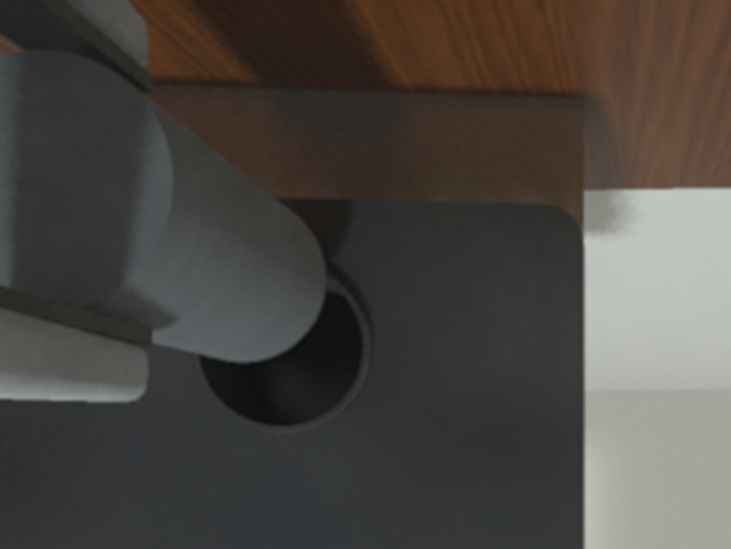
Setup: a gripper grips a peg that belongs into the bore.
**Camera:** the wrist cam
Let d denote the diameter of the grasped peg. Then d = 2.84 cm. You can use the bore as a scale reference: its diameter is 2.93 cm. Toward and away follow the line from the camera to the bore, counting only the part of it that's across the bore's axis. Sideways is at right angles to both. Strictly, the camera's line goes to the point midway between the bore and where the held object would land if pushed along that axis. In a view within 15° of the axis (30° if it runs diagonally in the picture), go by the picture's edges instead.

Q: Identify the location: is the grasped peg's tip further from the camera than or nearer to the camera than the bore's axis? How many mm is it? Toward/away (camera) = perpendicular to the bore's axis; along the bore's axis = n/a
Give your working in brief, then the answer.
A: Tip at (243, 278), bore at (281, 345)
Gap along the axis ≈ 7.9 mm
Pushed straight in, it lands at (258, 287)
Its miss has a component of 47.1 px further from the camera
Scale that way ≈ 5.67 px/mm
Offset = 47.1 / 5.67 = 8.3 mm
=> further, 8.3 mm
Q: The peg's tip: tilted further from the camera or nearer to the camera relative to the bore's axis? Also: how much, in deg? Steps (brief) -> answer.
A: If it were straight, the peg would be seen about 21° from end-on
It's seen about 25° from end-on
Its tail end leans 25 - 21 = 4° further from the camera, so its tip points nearer to the camera
=> nearer, 4°
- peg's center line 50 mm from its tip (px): (50, 185)
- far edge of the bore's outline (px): (206, 308)
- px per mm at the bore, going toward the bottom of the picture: 5.5
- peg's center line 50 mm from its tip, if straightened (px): (87, 187)
